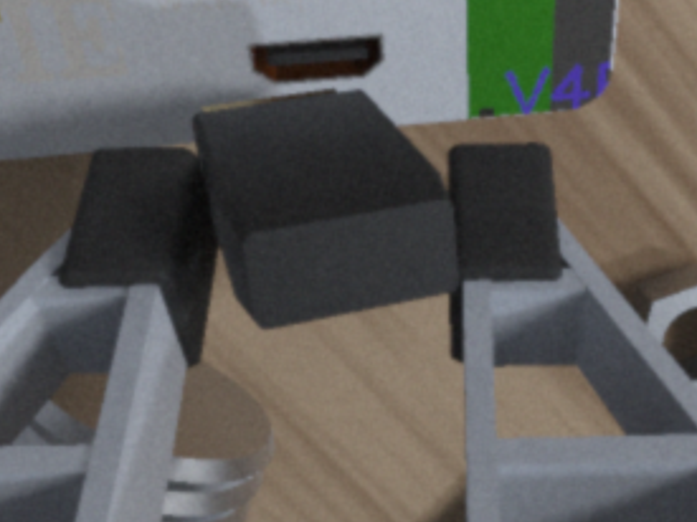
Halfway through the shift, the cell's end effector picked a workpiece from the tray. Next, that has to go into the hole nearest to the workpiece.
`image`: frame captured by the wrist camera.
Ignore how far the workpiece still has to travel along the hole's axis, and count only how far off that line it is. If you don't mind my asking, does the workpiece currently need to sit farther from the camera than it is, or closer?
closer

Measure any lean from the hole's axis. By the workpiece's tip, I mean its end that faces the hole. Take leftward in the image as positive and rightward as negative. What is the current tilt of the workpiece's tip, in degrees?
9°

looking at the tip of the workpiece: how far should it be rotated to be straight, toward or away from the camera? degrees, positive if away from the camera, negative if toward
-18°

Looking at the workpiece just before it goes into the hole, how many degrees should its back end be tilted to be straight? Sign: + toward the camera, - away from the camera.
-18°

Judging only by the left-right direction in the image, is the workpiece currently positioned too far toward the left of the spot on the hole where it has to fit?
Yes

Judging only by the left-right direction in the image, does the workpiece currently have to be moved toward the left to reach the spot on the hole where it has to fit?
No
